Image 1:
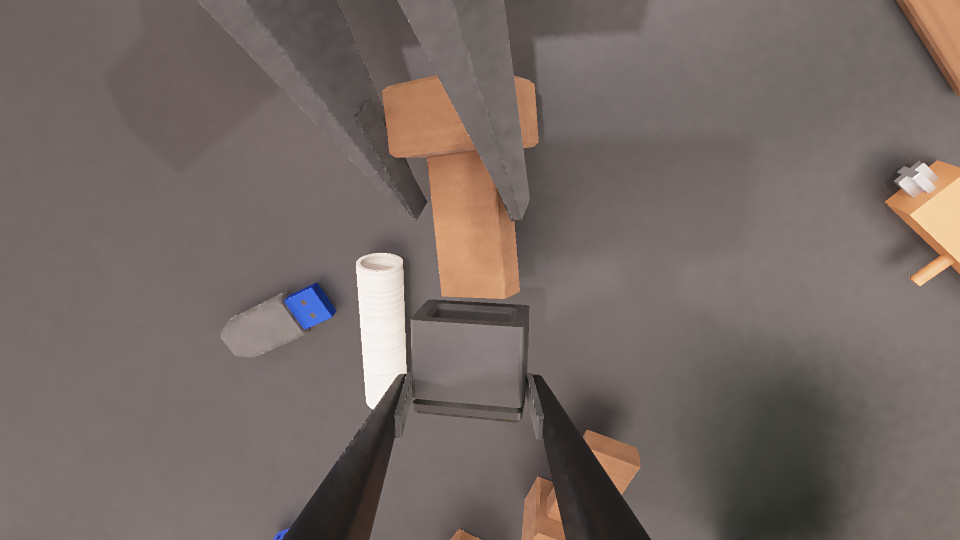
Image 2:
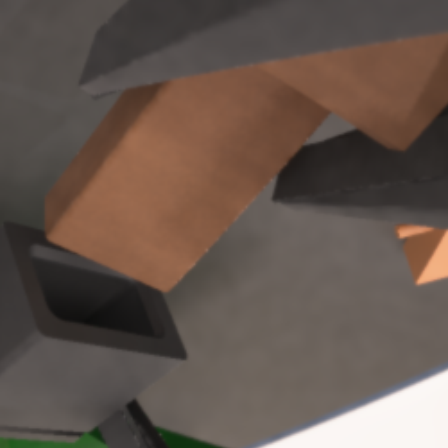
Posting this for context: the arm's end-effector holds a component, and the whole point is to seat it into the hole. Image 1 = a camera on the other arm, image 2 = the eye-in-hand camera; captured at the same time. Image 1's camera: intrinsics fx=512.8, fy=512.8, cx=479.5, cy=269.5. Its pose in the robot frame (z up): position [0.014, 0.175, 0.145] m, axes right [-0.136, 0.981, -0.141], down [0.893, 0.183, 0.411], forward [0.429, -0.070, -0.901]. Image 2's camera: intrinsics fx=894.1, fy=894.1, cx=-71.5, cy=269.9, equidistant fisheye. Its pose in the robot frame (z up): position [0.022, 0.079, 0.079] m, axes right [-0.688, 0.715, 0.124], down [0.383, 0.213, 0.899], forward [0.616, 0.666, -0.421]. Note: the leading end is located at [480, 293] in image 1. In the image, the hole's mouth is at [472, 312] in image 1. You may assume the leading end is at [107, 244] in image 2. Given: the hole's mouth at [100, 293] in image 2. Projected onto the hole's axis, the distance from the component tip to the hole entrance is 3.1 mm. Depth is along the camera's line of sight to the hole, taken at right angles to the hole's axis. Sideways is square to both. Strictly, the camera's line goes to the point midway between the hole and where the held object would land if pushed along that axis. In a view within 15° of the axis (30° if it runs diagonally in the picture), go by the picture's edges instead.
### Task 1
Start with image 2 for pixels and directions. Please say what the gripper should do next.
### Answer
Tilt the component's back end 6° down in the image and 3° farther from the camera, pivoting on its leading end. Turn it 21° counterclockwise, as seen from its back end. Shift the component 4 mm down in the image and 4 mm closer to the camera. Then push it straight in.
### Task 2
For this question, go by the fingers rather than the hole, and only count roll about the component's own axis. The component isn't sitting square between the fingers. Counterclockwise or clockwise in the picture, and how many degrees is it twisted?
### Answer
Clockwise, 2°
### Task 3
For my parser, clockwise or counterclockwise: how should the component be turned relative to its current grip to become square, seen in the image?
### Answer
counterclockwise
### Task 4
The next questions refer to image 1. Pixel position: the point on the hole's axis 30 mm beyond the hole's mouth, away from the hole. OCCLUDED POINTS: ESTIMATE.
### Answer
[473, 184]
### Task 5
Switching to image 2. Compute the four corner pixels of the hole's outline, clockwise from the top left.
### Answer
[33, 249], [138, 276], [161, 333], [55, 312]
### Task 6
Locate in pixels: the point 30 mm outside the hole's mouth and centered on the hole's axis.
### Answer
[276, 134]
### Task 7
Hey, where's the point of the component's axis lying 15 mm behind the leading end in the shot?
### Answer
[177, 160]
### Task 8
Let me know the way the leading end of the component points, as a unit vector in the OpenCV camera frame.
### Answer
[-0.43, 0.63, 0.65]
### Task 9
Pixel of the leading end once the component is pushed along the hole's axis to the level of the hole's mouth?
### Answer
[92, 258]
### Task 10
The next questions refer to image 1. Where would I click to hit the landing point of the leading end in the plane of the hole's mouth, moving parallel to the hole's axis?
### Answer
[480, 305]
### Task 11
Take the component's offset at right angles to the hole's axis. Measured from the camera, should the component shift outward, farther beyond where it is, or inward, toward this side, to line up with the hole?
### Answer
Inward
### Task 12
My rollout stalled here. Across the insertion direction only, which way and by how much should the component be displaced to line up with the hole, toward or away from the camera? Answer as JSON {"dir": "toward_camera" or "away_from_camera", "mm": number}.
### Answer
{"dir": "toward_camera", "mm": 5}
